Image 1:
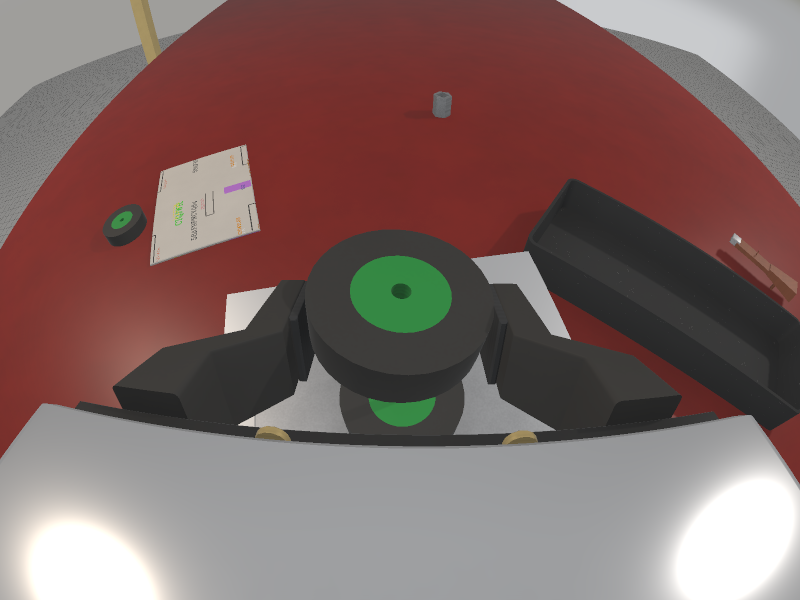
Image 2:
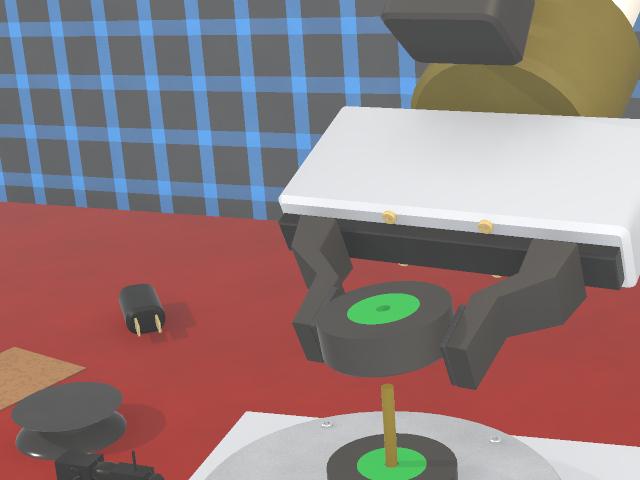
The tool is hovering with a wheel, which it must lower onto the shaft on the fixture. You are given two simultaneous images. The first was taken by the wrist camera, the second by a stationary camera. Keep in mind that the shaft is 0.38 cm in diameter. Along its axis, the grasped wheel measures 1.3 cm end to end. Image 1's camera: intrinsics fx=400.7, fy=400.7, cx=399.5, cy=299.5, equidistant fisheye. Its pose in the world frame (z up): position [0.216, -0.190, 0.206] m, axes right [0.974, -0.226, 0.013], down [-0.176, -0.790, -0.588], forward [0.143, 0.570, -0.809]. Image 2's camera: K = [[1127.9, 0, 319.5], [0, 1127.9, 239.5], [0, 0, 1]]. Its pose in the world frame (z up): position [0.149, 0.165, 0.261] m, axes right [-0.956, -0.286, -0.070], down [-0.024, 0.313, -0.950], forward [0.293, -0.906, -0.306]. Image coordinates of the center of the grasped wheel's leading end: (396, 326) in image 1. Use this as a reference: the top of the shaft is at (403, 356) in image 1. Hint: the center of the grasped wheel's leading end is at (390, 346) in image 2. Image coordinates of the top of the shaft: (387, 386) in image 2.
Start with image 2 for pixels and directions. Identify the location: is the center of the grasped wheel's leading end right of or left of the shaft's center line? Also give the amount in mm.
right, 1.6 mm
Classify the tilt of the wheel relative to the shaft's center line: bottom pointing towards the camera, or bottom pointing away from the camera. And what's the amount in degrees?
away, 2°
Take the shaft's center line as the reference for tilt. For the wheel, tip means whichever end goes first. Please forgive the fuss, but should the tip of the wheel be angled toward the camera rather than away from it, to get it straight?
Yes
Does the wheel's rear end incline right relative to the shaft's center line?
no
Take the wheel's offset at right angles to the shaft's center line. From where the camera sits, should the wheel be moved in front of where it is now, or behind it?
behind
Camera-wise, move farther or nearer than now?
Farther
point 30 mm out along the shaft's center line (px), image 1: (406, 287)
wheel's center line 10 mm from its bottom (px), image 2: (384, 316)
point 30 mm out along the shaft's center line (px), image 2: (382, 295)
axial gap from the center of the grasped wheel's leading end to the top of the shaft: 13.9 mm
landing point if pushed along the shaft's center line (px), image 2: (392, 388)
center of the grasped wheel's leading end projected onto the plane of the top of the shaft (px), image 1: (395, 353)
